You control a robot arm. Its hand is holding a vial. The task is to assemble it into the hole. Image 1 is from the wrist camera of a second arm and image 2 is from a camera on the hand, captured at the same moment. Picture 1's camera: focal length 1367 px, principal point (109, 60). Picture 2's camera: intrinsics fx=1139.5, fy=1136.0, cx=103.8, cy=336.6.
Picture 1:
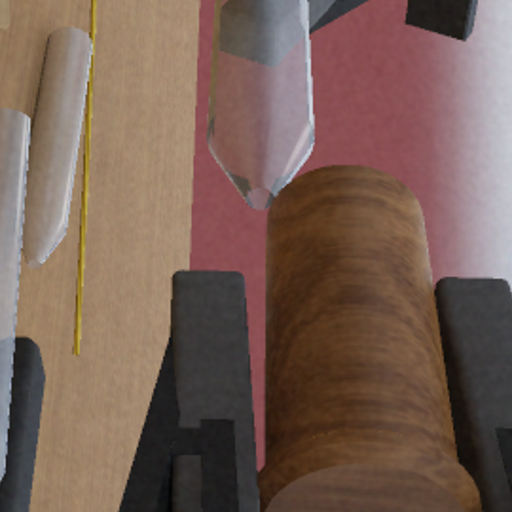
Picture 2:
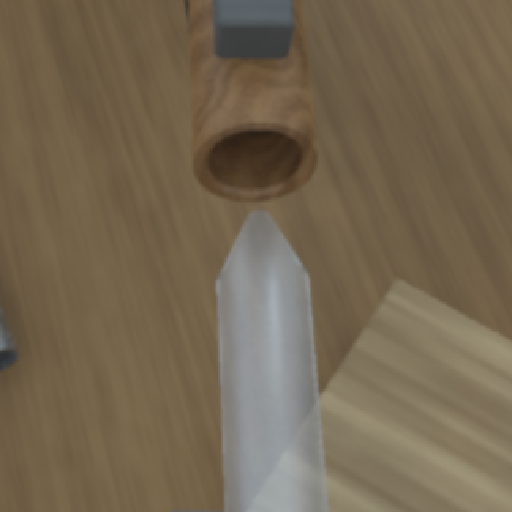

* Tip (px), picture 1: (260, 198)
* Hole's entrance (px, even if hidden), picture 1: (344, 226)
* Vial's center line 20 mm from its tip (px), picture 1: (260, 99)
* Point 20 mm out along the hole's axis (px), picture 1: (337, 123)
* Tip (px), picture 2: (258, 216)
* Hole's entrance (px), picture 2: (254, 164)
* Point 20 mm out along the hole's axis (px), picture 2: (261, 279)
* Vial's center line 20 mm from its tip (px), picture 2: (265, 330)
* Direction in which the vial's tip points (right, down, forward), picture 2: [0.02, -0.86, 0.51]
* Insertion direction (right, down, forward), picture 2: [0.02, -0.86, 0.51]
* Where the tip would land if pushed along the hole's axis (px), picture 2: (258, 205)
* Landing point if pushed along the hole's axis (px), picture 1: (259, 210)
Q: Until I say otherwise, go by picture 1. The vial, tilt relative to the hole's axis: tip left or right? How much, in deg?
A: 0 degrees
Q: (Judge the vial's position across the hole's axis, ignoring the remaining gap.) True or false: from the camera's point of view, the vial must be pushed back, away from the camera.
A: True
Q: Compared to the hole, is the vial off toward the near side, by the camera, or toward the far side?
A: Toward the near side, 2.5 mm.
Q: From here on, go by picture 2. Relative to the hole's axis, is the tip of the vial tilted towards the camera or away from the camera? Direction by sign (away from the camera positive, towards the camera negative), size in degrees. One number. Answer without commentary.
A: 0
